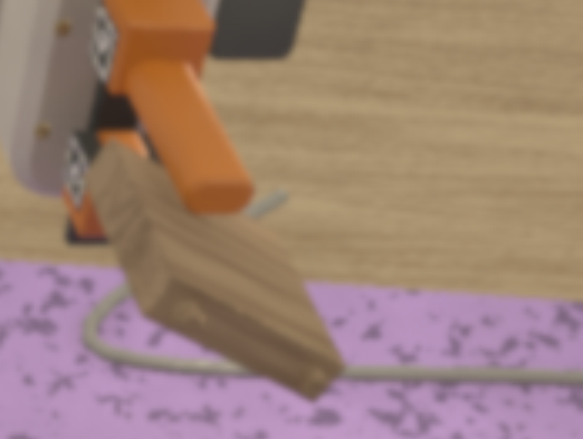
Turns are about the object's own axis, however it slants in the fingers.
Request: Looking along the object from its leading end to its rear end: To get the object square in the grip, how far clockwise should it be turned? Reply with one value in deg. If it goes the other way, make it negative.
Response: -26
